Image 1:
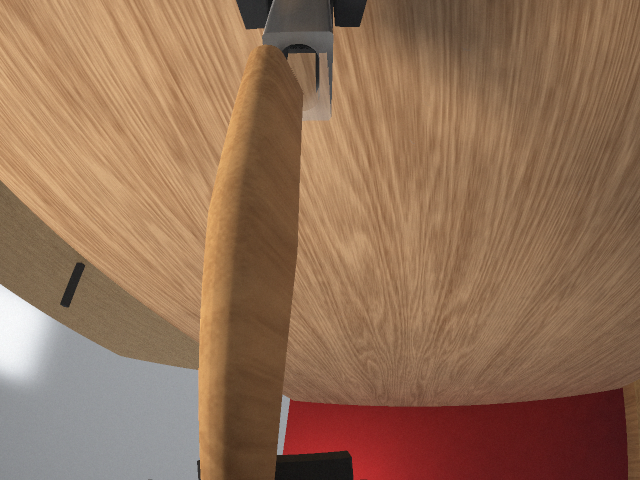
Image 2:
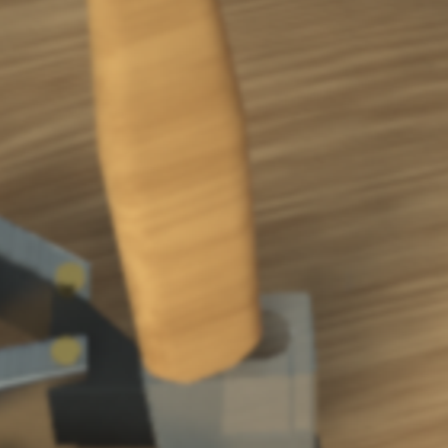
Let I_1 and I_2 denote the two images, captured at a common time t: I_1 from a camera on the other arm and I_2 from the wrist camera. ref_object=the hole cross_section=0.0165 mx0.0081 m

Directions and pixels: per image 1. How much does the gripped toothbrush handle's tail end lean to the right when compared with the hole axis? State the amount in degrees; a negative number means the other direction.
0

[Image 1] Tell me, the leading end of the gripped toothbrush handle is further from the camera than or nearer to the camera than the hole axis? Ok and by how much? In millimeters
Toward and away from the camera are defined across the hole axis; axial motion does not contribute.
nearer, 2 mm

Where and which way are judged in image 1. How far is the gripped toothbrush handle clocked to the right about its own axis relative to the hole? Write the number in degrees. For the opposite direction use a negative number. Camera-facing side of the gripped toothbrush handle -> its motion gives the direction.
-21

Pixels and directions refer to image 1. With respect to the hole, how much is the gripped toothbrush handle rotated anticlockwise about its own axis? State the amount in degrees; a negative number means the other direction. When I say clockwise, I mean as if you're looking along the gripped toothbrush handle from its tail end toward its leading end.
21
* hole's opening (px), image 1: (299,79)
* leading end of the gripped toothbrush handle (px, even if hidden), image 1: (278,68)
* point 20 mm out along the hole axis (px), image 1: (295,143)
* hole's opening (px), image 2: (227,336)
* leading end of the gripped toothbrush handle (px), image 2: (205,362)
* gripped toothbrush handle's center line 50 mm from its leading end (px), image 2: (160,52)
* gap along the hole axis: 0 mm
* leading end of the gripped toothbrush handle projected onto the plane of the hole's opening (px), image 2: (205,363)
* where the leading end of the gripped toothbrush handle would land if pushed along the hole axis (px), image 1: (278,67)

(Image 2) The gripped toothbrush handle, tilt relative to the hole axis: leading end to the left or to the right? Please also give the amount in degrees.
0°
